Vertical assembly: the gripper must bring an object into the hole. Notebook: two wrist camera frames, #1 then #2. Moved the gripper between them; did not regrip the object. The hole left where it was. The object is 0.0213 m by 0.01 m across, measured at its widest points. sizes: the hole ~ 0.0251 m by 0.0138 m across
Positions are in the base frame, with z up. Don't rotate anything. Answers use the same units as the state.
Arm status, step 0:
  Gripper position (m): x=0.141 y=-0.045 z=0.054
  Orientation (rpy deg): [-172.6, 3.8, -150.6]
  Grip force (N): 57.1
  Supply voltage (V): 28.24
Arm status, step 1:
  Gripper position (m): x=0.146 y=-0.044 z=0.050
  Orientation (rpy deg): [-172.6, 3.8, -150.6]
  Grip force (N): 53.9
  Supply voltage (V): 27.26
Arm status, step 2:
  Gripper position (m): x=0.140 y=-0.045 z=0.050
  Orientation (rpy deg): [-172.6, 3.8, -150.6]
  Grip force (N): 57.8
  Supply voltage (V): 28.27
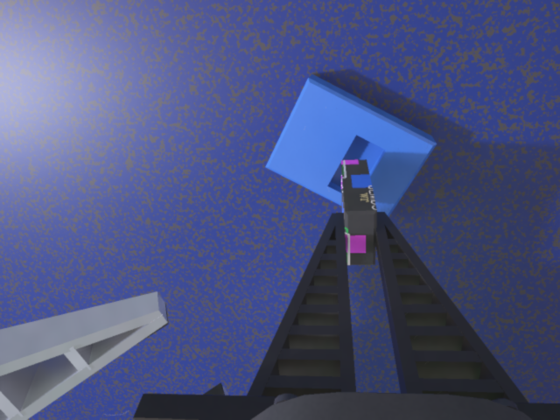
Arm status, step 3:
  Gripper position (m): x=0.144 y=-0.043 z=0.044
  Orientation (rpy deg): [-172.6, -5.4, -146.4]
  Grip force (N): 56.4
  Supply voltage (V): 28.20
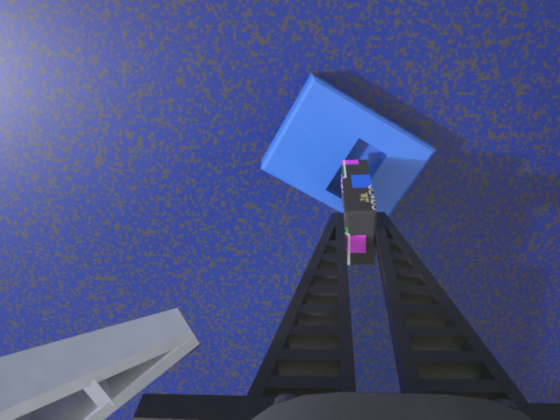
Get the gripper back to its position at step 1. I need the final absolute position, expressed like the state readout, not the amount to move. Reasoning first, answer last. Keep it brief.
Now at x=0.144 y=-0.043 z=0.044
Move by x=0.002 y=-0.001 z=0.006
x: 0.144 + 0.002 = 0.146
y: -0.043 - 0.001 = -0.044
z: 0.044 + 0.006 = 0.050
So: x=0.146 y=-0.044 z=0.050

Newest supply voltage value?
28.20 V
